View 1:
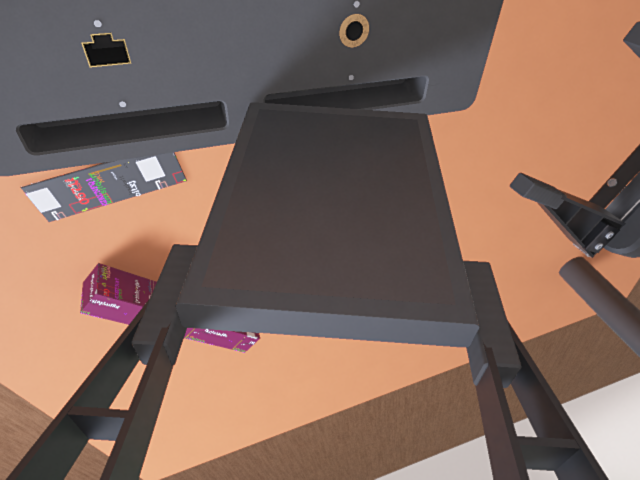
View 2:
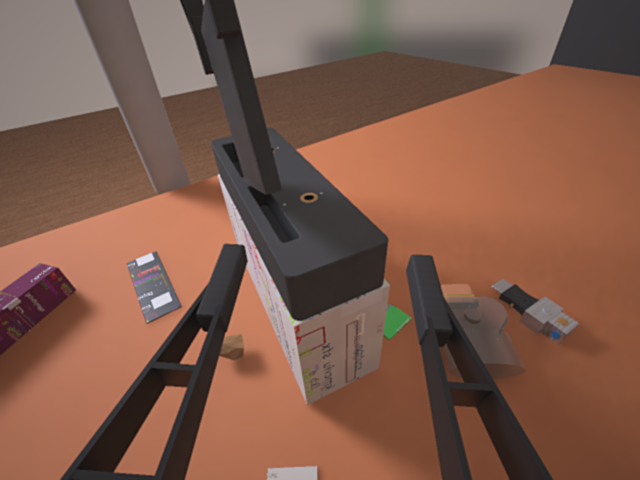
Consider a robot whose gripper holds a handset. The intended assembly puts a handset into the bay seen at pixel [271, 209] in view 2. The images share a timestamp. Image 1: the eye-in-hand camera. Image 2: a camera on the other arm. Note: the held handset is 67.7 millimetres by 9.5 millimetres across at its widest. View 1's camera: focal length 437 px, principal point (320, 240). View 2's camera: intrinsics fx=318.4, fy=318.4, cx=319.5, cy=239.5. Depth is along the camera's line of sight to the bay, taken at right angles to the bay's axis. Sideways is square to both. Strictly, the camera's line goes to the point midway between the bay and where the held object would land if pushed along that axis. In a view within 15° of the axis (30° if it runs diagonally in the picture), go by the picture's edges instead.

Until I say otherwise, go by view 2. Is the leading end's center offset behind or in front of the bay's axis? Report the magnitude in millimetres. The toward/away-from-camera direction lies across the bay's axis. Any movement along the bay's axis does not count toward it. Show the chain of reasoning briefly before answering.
View 2: leading end at (261, 185), bay at (271, 209)
View 1: leading end at (337, 119), bay at (349, 98)
Let g be the gap along the axis, d the offset away from view 2's camera, and s the offset to the right in view 2
s ≈ -3.3 mm
In view 2 it looks 15.1 mm out along the axis: 0.83 g + 0.55 d + 0.01 s = 15.1
In view 1 it looks 2.9 mm out along the axis: 0.56 g - 0.65 d - 0.52 s = 2.9
Solving: g = 12.4 mm, d = 8.8 mm
=> behind, 8.8 mm

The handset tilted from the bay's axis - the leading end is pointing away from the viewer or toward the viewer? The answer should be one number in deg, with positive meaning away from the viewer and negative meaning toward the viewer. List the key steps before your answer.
If it were straight, the handset would be seen about 61° from end-on
It's seen about 81° from end-on
Its back end leans 81 - 61 = 20° away from the viewer, so its leading end points toward the viewer
=> -20

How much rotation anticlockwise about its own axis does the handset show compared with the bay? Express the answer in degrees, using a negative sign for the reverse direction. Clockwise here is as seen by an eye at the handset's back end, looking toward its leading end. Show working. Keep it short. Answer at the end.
Across its leading end, its midline runs from (254, 187) to (268, 184)
Matched to the bay, that would run from (254, 188) to (268, 183)
So it's rolled about 1° clockwise
=> -1

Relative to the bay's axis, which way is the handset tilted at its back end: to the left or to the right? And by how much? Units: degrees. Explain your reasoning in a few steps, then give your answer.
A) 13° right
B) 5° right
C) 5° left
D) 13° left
Leading end at (261, 185)
50 mm back along its center line: (238, 100)
If it were straight, that would be at (245, 102)
The difference has a component of 7.7 px to the left
At about 1.85 px/mm, that's 7.7 / 1.85 = 4.2 mm
Its back end leans asin(4.2 / 50) = 5° that way, so its leading end points to the right
=> C

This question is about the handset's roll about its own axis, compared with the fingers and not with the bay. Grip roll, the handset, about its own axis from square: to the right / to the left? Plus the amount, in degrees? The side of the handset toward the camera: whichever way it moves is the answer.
left, 1°
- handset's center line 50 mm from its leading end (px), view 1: (333, 201)
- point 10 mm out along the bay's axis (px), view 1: (358, 110)
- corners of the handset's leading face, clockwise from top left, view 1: (248, 101), (428, 113), (423, 136), (250, 124)
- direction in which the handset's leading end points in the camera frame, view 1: [0.06, -0.69, 0.72]
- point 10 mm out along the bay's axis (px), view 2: (268, 195)
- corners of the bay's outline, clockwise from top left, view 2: (247, 186), (262, 182), (300, 236), (282, 242)
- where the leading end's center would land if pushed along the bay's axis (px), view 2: (264, 202)
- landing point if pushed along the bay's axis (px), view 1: (327, 104)
